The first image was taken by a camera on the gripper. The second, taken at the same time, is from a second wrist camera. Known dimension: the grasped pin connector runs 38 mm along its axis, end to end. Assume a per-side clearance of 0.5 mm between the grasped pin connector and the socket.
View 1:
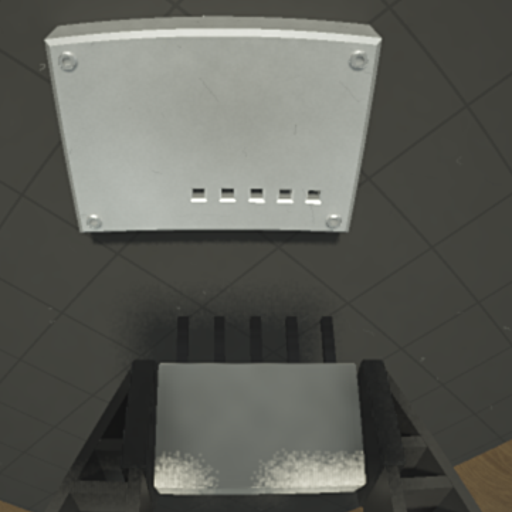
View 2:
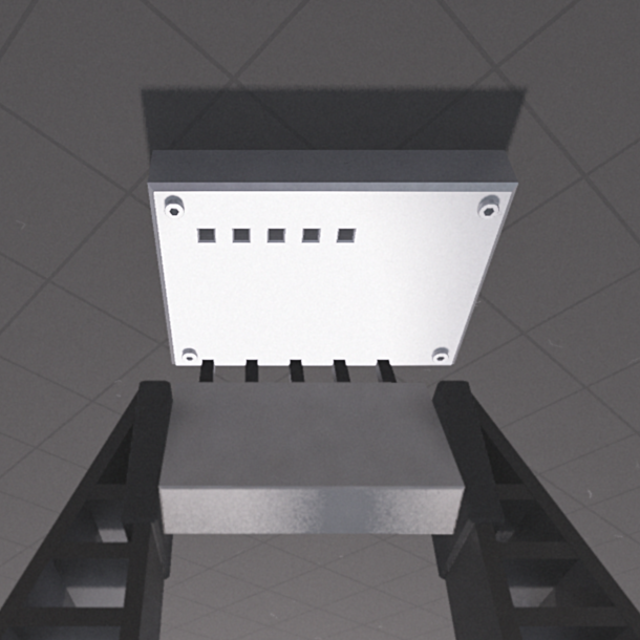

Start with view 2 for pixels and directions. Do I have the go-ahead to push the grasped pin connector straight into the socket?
Not yet. Swing the grasped pin connector's tail end 17 deg farther from the camera, pivoting on its leading end. Shift the grasped pin connector 2.7 mm left and 4.6 mm farther from the camera. Then guide it straight in.
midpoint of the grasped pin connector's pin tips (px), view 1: (255, 318)
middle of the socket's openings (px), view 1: (256, 195)
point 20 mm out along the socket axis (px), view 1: (261, 238)
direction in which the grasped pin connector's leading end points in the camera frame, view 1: [0.00, -0.93, 0.38]
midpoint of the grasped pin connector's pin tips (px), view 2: (295, 364)
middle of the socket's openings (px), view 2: (276, 235)
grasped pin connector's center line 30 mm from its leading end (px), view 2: (306, 472)
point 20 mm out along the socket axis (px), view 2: (278, 296)
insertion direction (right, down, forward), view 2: [0.00, -0.77, 0.63]
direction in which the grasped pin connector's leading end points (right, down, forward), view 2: [0.00, -0.55, 0.83]
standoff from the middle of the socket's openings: 42.8 mm
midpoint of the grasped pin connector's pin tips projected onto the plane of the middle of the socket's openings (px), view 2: (287, 218)
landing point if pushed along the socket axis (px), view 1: (247, 208)
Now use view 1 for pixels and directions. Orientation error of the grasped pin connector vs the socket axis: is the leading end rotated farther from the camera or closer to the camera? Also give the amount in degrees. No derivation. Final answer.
closer, 17 deg
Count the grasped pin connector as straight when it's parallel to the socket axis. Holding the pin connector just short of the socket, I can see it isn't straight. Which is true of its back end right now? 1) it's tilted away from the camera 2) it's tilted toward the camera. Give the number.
1
